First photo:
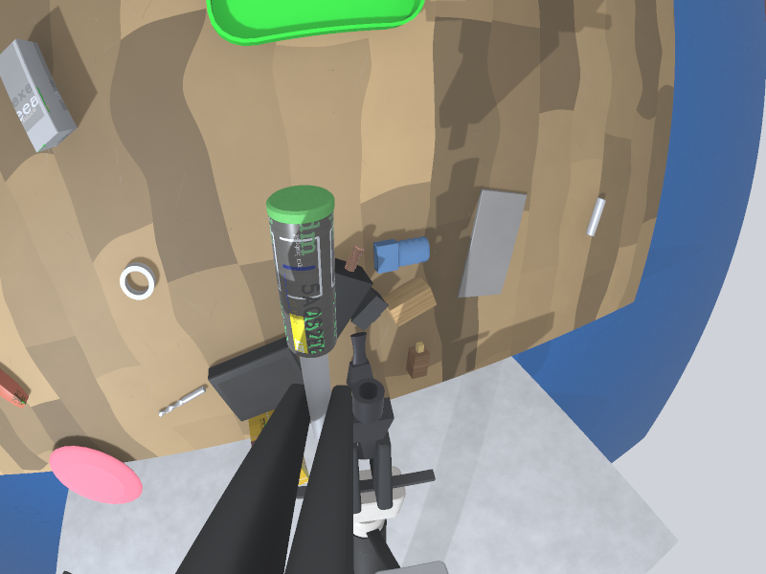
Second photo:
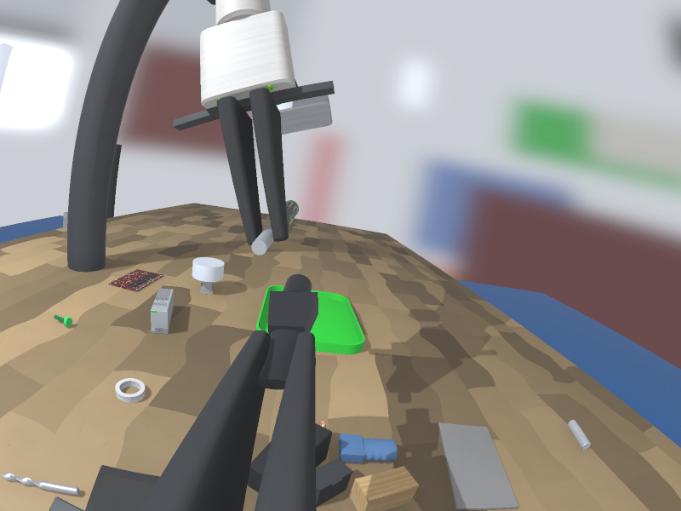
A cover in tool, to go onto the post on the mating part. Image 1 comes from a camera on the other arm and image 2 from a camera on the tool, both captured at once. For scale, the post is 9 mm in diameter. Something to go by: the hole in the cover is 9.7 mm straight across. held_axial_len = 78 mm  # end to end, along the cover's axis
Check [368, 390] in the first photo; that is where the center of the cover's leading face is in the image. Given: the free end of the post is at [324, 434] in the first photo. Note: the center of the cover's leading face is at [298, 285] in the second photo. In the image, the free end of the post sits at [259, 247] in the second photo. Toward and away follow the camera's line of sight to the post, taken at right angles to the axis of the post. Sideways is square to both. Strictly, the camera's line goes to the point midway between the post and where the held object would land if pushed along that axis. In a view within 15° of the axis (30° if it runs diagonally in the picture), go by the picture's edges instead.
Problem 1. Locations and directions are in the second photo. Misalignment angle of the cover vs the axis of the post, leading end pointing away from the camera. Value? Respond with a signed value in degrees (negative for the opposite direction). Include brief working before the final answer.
If it were straight, the cover would be seen about 27° from end-on
It's seen about 29° from end-on
Its rear end leans 29 - 27 = 2° away from the camera, so its leading end points toward the camera
Answer: -2
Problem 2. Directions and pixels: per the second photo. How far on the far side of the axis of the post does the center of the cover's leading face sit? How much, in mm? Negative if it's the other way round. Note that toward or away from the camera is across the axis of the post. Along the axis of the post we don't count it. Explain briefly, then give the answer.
The second photo: leading end at [298, 285], post at [259, 247]
The first photo: leading end at [368, 390], post at [324, 434]
Let g be the gap along the axis, d the offset away from the second photo's camera, and s the offset to the right in the second photo
s ≈ 29.9 mm
In the second photo it looks 3.1 mm out along the axis: 0.41 g + 0.89 d - 0.18 s = 3.1
In the first photo it looks -17.4 mm out along the axis: 0.48 g - 0.79 d - 0.39 s = -17.4
Solving: g = 2.1 mm, d = 8.6 mm
Answer: +8.6
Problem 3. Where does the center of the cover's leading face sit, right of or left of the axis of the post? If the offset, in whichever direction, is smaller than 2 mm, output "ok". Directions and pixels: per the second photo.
Right
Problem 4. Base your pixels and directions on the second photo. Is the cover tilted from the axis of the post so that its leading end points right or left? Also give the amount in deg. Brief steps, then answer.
Leading end at [298, 285]
50 mm back along its center line: [285, 338]
If it were straight, that would be at [283, 335]
The difference has a component of 3.8 px right
At about 2.29 px/mm, that's 3.8 / 2.29 = 1.7 mm
Its rear end leans asin(1.7 / 50) = 2° that way, so its leading end points left
Answer: Left, 2°
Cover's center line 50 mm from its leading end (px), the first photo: [367, 437]
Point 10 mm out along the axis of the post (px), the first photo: [325, 444]
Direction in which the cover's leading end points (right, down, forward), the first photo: [0.05, -0.76, -0.65]
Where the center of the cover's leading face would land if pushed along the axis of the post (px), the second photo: [299, 284]
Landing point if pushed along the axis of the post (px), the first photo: [368, 388]
